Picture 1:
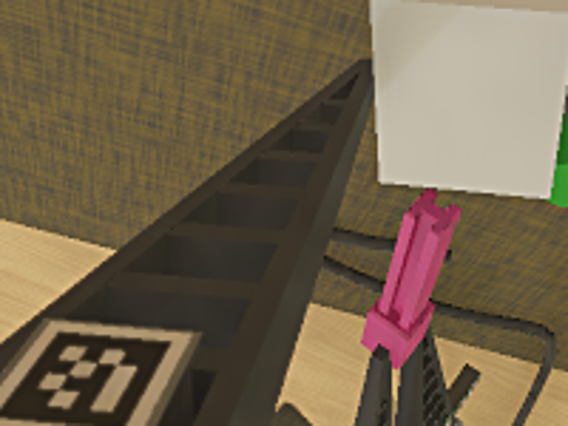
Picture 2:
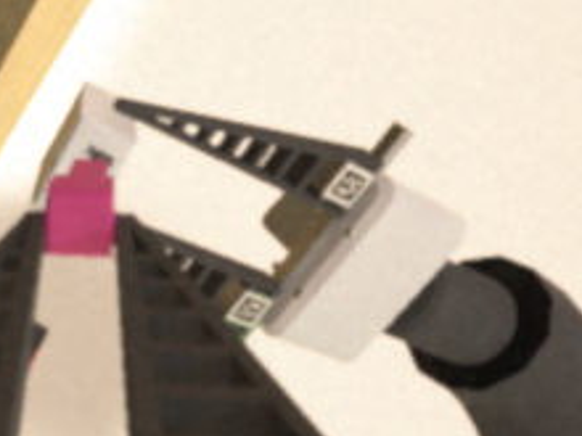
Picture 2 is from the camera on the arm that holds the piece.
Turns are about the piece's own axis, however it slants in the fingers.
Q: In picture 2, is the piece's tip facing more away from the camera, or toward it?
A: Away
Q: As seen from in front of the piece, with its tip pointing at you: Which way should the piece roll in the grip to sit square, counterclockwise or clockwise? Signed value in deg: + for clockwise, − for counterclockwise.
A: 0
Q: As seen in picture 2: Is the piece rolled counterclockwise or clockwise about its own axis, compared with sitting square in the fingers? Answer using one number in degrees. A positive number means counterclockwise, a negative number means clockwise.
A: 0
